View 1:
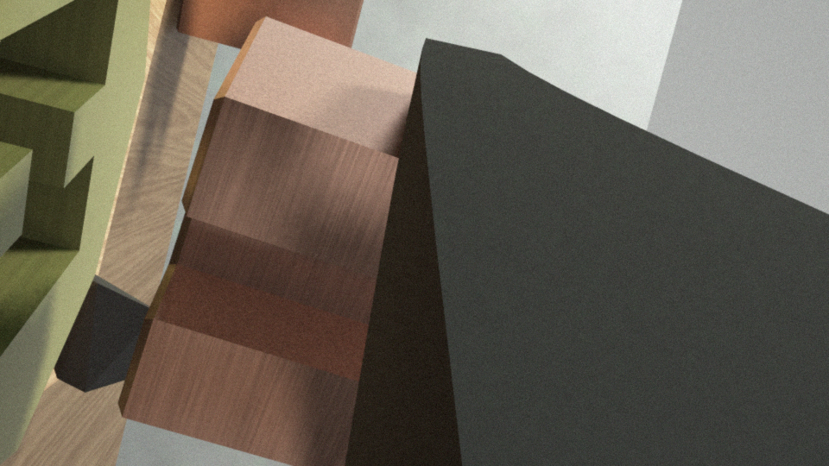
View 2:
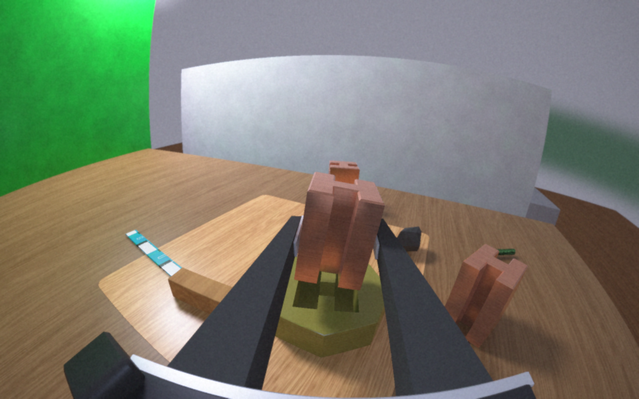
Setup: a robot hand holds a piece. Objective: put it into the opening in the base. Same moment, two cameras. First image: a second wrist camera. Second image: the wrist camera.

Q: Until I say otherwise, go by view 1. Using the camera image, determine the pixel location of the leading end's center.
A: [192, 195]

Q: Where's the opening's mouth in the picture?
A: [49, 170]

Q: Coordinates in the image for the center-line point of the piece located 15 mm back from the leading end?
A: [302, 232]

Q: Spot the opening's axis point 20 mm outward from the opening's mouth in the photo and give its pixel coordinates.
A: [205, 209]

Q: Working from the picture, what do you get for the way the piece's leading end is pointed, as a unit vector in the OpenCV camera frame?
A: [-0.93, -0.32, -0.19]

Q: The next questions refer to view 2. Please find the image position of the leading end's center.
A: [328, 267]

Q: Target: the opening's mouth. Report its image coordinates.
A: [327, 288]

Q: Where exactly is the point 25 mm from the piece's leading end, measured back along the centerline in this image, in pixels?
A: [335, 236]

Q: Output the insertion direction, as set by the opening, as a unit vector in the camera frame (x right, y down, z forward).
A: [-0.06, 0.93, 0.37]

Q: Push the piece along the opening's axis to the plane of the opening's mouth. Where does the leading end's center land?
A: [326, 287]

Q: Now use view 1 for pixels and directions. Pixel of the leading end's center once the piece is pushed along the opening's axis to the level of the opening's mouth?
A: [54, 160]

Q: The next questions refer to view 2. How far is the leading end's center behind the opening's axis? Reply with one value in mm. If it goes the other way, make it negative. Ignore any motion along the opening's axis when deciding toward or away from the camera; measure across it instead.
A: 1.5

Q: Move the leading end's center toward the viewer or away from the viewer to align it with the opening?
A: Toward

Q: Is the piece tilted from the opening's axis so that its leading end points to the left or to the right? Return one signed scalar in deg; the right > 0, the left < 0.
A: -6

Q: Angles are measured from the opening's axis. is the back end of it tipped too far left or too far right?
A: right

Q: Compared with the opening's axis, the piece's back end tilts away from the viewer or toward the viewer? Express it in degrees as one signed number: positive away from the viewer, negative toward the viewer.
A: 2

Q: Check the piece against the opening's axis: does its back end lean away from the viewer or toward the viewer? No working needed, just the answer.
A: Away

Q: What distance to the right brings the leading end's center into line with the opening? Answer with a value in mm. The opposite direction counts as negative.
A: 0.8

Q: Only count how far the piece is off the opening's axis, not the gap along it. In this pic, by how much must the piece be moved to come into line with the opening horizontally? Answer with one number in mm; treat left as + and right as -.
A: -0.8 mm
